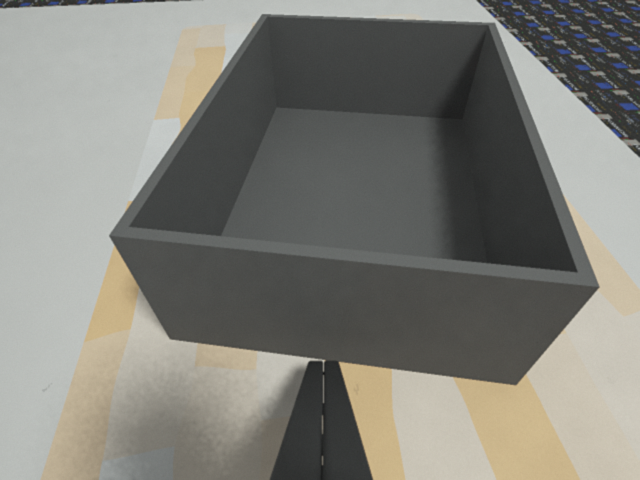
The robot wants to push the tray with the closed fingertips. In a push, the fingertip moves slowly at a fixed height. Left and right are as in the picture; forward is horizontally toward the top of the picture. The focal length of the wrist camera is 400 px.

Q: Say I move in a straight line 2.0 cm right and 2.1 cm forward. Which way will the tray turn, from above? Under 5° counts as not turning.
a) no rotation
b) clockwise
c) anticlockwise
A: c

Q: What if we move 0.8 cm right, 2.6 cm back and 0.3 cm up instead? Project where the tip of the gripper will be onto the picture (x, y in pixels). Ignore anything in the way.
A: (351, 449)

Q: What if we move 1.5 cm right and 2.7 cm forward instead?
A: (363, 297)

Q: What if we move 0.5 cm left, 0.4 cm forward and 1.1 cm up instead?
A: (307, 336)

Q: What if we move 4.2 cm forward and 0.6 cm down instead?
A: (323, 275)

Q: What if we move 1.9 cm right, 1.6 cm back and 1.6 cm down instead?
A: (383, 432)
